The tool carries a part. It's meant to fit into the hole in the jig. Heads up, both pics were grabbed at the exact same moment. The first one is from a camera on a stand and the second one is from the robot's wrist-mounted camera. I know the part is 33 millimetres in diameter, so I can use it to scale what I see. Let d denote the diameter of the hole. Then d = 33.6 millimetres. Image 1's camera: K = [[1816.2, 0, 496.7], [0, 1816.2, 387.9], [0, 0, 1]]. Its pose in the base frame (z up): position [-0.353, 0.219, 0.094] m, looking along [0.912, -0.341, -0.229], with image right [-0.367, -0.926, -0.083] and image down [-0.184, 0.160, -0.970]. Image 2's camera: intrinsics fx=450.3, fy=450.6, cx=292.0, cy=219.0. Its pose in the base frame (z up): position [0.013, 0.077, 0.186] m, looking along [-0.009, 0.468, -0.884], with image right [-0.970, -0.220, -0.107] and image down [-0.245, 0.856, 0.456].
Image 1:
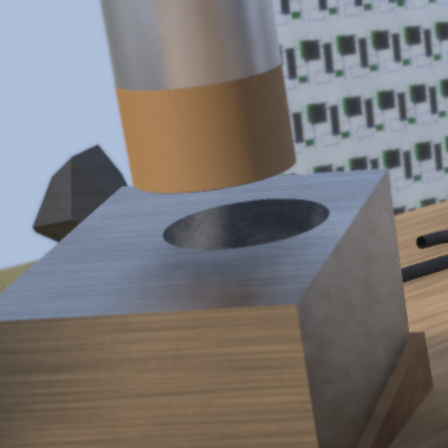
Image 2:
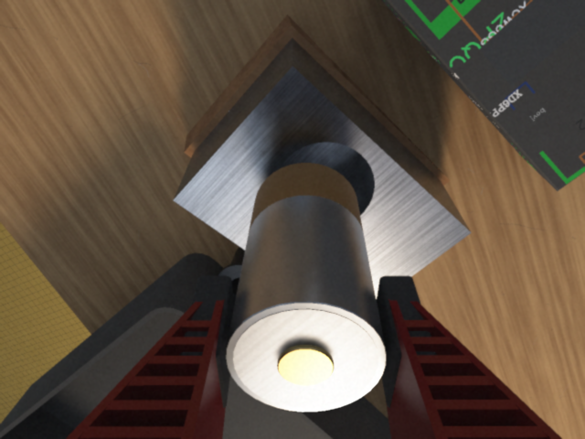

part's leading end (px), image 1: (215, 173)
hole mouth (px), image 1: (246, 223)
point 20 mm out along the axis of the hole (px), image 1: (230, 125)
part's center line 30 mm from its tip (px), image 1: (190, 23)
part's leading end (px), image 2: (305, 209)
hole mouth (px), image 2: (324, 188)
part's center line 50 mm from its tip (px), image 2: (305, 323)
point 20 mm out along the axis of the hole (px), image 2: (328, 221)
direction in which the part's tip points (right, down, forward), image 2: [0.03, -0.53, 0.84]
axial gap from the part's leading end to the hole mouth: 0.98 cm
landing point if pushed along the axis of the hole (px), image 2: (305, 194)
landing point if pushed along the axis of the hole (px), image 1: (223, 219)
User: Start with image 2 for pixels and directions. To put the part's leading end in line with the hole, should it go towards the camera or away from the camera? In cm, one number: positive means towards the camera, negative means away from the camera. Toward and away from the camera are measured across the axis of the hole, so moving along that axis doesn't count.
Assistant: +0.13
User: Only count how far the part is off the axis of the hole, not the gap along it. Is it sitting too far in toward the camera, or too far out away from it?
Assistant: Too far out away from it
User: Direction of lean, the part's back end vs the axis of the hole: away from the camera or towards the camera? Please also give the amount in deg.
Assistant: towards, 1.0 deg
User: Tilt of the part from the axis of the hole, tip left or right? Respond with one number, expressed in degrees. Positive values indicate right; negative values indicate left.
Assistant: +1.7
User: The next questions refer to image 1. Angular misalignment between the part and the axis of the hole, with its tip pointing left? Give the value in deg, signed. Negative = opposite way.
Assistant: 0.0
